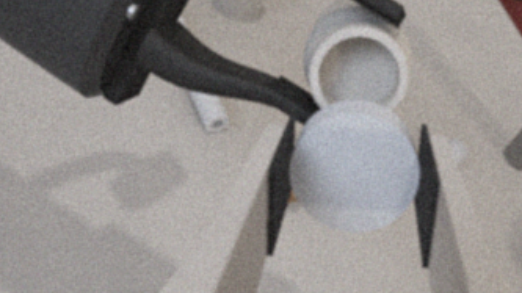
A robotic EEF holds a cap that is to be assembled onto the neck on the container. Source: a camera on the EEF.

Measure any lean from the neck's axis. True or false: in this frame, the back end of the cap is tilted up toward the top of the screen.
False

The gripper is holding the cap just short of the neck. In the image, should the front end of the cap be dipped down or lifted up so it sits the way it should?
down

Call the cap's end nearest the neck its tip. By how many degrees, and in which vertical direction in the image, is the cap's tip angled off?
4° up

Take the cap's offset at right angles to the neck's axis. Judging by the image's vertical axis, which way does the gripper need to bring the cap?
Up

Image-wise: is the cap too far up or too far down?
Too far down

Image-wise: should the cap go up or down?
Up

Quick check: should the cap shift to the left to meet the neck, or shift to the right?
It should shift to the right.
